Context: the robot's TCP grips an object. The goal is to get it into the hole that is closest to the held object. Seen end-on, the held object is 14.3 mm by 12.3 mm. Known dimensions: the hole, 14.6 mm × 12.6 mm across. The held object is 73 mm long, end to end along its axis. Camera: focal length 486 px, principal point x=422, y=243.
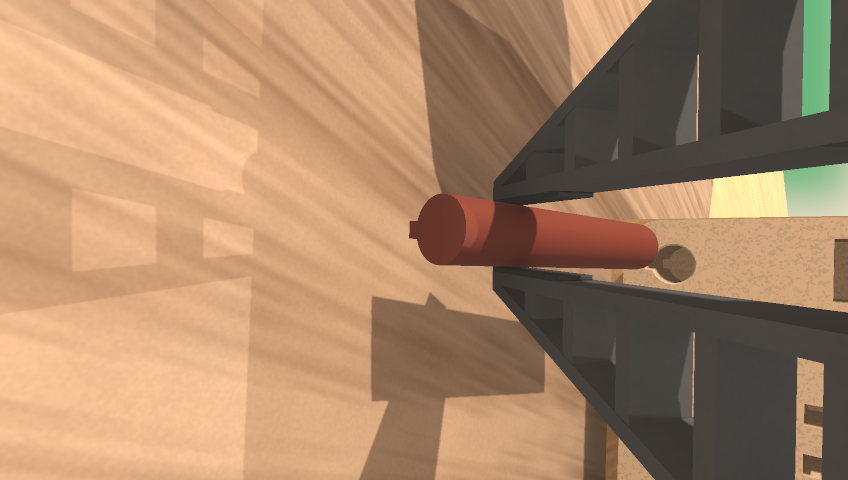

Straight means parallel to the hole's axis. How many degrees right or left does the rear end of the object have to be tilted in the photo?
8° right.

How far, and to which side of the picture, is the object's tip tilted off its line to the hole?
8° to the right

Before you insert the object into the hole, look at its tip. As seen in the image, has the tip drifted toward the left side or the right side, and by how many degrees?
The right side, 8 degrees

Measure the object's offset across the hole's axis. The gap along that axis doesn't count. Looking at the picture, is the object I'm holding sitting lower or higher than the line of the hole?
higher

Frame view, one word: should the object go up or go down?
down
